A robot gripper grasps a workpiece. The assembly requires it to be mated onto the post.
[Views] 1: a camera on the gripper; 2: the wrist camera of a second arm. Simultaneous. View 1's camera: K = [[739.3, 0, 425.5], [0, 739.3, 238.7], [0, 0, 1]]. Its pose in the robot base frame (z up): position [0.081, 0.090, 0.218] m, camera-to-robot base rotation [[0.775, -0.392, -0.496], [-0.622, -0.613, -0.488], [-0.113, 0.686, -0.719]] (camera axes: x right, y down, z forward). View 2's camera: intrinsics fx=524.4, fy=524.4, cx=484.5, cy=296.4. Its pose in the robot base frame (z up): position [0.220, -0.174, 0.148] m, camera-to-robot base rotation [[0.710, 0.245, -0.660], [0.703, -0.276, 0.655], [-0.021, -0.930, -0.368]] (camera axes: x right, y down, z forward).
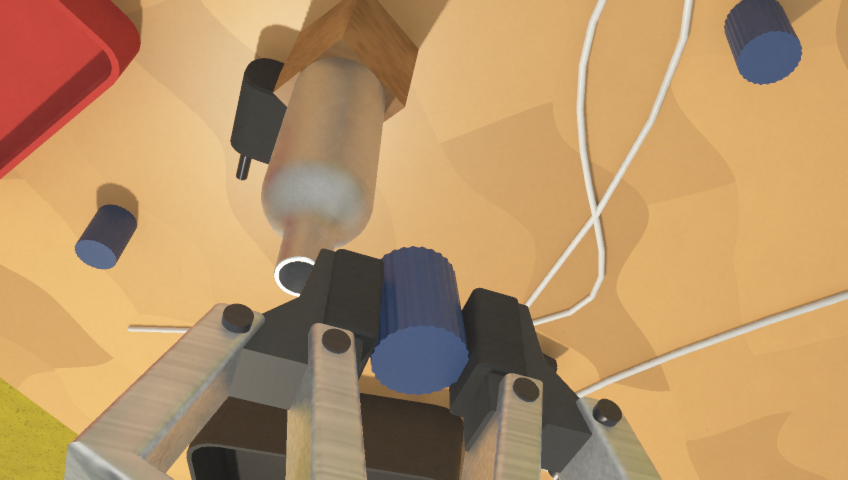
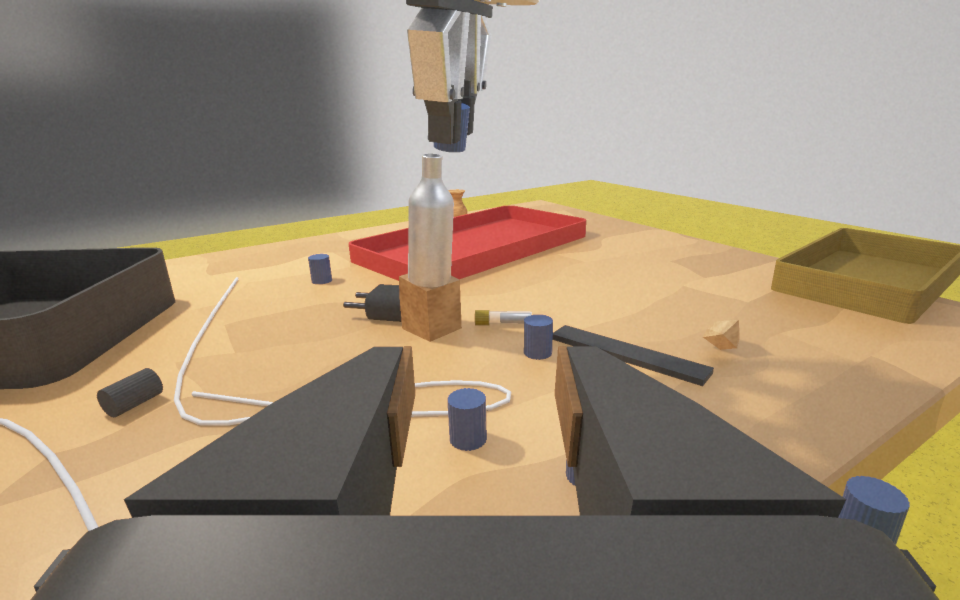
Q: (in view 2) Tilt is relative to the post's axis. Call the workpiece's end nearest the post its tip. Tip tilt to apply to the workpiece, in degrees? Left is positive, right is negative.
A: -2.6°

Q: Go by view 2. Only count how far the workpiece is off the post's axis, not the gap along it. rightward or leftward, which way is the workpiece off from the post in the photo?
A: rightward

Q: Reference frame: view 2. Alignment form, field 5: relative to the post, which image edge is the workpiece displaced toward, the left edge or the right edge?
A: Right edge

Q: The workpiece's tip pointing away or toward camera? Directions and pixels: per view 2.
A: away

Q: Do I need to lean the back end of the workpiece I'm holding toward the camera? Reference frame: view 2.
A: No.

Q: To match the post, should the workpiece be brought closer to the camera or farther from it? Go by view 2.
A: Farther

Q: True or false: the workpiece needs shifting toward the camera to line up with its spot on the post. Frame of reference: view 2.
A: False

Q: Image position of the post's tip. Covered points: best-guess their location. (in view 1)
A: (300, 277)

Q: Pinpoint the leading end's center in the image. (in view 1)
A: (412, 280)

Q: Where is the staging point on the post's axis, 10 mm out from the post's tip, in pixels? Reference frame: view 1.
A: (293, 311)

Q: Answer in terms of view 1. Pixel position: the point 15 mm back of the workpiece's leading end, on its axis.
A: (417, 334)

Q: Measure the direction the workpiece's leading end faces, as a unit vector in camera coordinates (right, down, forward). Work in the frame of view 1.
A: [-0.08, -0.60, 0.80]

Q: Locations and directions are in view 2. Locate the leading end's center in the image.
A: (449, 147)

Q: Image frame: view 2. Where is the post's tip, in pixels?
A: (432, 155)

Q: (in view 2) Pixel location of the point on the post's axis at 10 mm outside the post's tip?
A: (432, 137)

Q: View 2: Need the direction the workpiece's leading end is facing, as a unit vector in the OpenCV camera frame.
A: [-0.12, 0.85, 0.52]

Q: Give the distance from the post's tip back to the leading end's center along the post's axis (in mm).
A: 9.5

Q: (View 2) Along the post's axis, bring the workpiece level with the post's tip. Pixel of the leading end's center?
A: (448, 165)

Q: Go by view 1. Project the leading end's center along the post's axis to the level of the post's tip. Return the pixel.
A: (413, 249)
